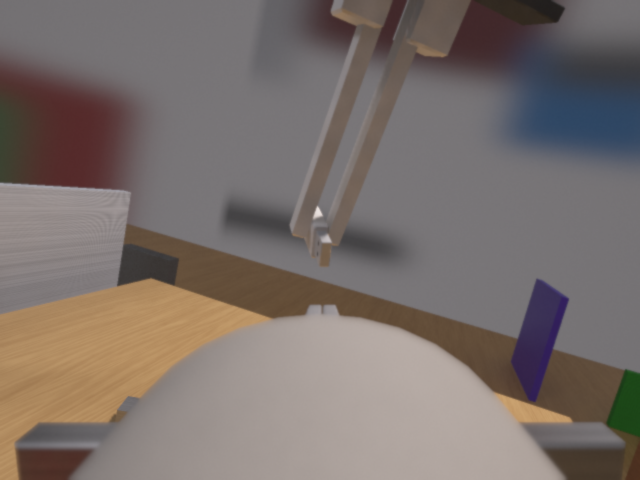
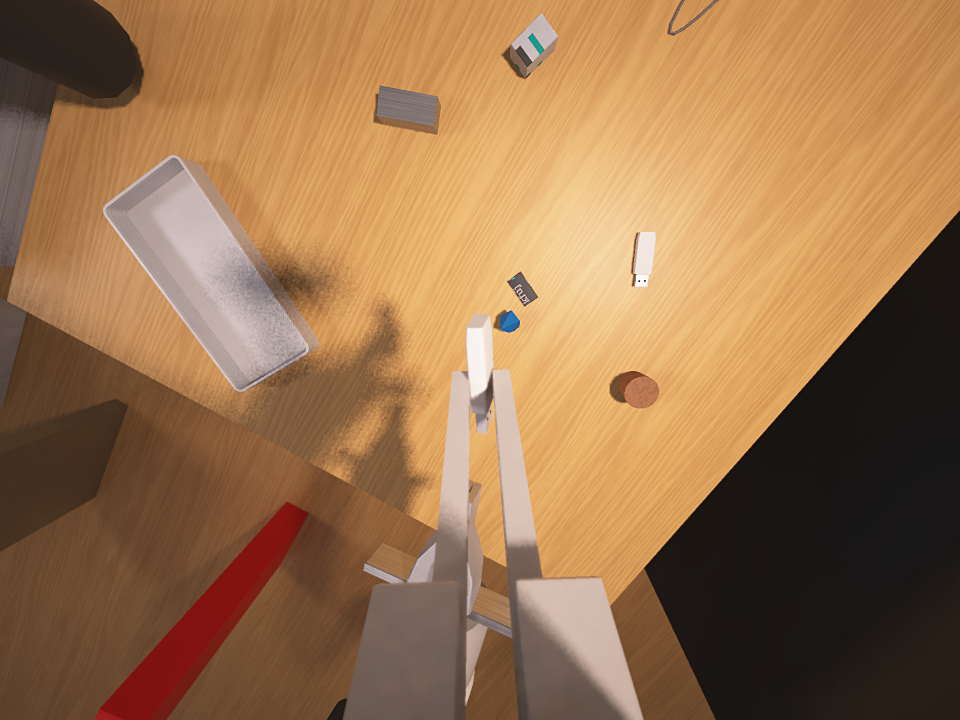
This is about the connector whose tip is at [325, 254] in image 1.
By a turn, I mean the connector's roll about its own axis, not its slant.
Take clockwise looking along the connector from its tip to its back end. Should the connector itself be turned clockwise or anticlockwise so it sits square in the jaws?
clockwise
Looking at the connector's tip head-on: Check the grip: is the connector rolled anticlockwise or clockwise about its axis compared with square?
anticlockwise
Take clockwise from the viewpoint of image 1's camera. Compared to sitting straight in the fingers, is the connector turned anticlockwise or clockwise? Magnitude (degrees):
anticlockwise, 14.1°
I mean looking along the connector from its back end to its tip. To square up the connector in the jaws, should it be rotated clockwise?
no
